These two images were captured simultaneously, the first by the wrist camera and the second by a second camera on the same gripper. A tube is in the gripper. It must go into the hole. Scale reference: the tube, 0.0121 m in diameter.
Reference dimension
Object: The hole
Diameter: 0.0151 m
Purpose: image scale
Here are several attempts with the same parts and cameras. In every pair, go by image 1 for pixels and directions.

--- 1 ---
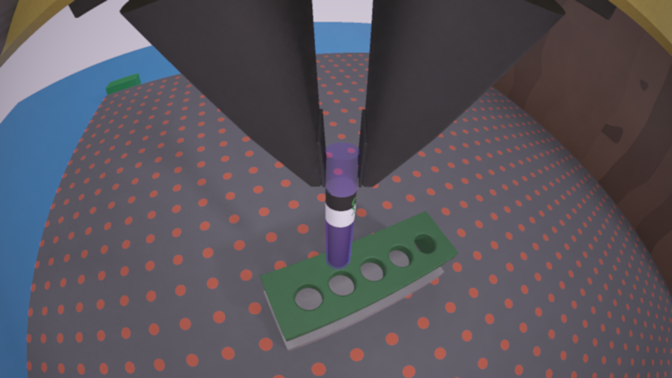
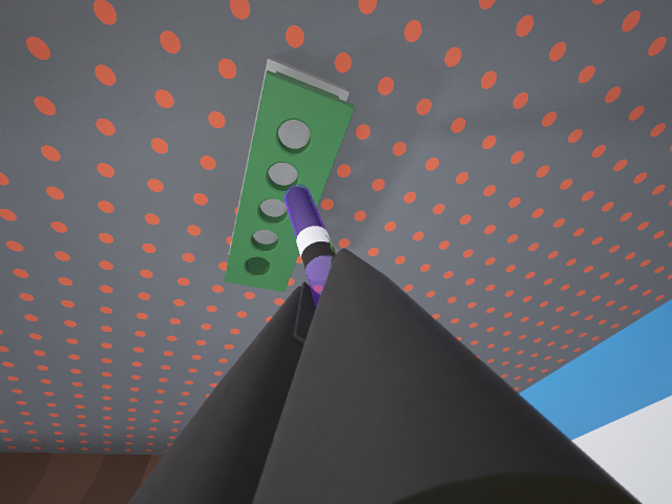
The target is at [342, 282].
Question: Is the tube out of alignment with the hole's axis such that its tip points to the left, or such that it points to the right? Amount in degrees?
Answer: right, 6°
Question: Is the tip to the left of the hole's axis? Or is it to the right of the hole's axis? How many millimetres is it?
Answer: left, 5 mm
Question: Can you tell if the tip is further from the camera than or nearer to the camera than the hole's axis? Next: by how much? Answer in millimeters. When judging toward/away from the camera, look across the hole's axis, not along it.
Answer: further, 4 mm
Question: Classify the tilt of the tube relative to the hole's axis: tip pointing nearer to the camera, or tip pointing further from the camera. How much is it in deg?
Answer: nearer, 8°

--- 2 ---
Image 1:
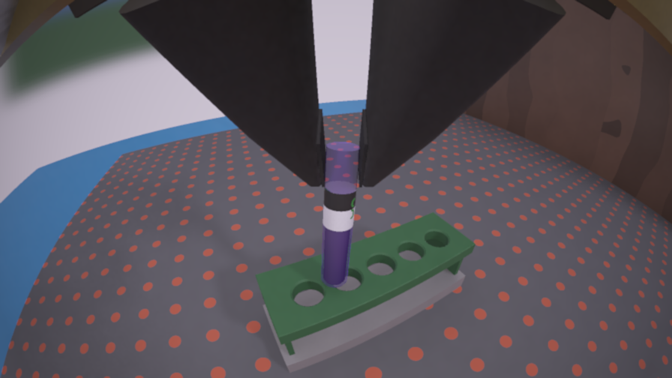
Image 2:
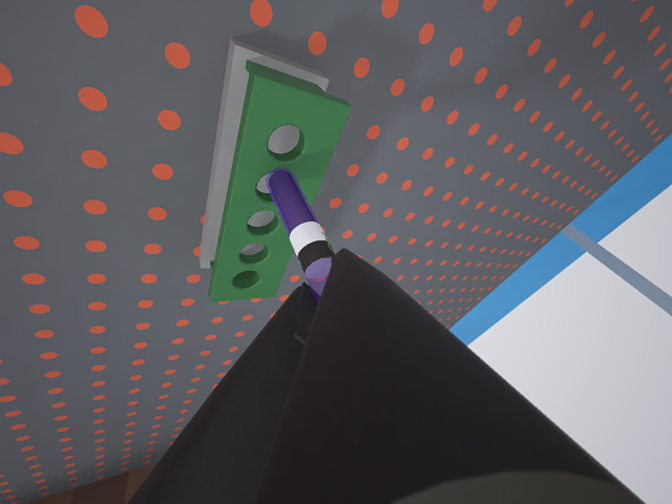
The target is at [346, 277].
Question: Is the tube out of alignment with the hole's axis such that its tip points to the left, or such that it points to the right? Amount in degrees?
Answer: left, 4°
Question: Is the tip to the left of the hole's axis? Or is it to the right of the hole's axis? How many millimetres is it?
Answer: left, 6 mm
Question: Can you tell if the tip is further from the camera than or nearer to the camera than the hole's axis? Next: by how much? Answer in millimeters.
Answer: nearer, 4 mm
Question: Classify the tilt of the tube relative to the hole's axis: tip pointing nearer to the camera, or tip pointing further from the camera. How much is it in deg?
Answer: nearer, 5°
